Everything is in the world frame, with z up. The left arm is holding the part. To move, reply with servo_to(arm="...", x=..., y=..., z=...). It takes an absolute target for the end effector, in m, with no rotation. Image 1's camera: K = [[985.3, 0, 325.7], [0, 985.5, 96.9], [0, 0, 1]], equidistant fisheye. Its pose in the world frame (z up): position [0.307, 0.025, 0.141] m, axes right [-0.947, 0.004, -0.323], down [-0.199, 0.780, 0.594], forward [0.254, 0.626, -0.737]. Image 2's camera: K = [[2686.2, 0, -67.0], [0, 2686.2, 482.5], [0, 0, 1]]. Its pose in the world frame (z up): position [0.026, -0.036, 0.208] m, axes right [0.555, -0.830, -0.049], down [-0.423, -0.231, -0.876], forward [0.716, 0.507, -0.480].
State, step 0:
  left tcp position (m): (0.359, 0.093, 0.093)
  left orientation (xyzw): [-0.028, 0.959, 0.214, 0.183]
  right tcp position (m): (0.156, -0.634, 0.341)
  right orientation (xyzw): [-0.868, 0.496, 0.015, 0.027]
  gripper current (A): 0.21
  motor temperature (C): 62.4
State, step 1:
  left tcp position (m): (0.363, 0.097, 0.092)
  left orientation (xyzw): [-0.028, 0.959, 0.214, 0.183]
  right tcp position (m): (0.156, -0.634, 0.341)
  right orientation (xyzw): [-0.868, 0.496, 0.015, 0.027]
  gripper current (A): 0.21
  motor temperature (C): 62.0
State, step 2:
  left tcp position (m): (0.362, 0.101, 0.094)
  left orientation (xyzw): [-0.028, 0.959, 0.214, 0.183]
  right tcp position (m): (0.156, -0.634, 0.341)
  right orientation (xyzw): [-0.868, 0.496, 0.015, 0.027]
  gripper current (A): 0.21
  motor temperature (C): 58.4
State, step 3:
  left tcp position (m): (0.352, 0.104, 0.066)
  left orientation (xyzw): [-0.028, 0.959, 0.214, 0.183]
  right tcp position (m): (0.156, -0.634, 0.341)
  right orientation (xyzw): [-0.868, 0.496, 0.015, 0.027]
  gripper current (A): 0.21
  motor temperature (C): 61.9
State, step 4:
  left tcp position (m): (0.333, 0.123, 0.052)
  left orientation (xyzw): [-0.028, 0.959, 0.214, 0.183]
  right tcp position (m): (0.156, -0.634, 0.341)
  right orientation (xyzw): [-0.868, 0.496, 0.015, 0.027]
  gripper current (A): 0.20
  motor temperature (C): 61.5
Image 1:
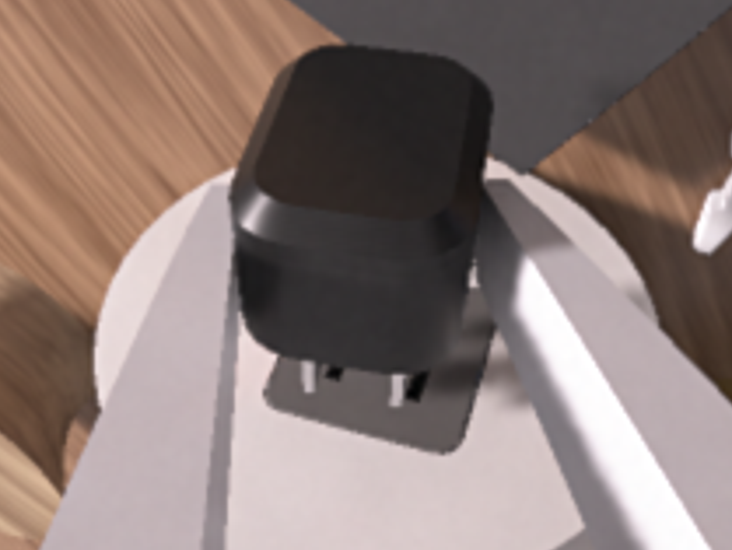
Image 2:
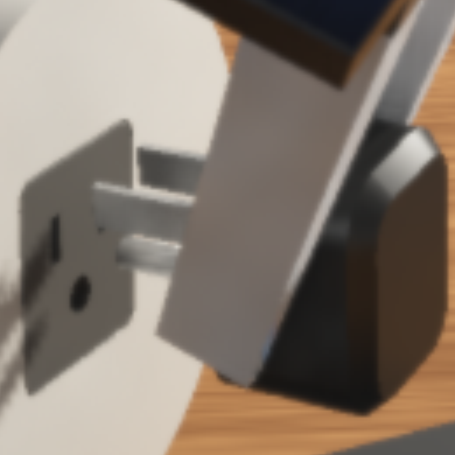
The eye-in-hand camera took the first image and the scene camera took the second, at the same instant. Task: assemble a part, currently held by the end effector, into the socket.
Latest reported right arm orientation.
[-0.868, 0.496, 0.015, 0.027]
